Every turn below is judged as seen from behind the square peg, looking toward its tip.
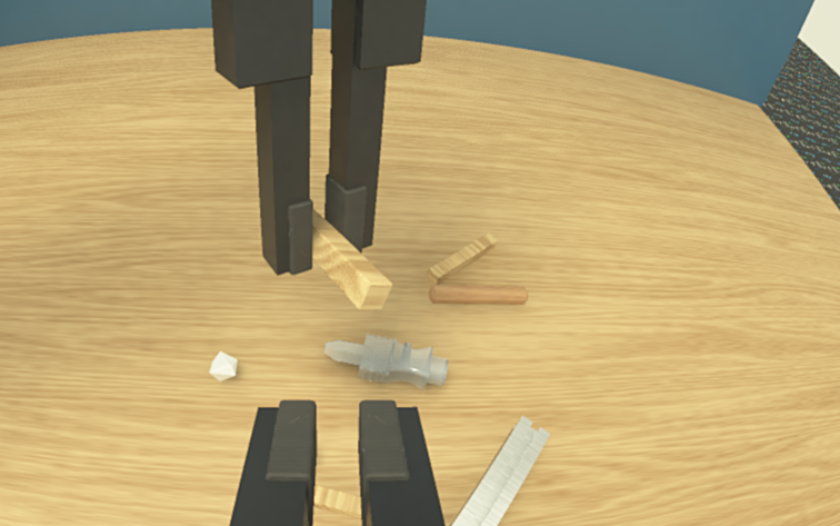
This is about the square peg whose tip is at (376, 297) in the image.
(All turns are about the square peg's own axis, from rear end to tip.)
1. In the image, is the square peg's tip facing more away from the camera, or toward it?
Toward
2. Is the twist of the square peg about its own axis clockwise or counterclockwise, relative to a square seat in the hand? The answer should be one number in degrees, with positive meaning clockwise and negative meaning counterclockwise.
-22
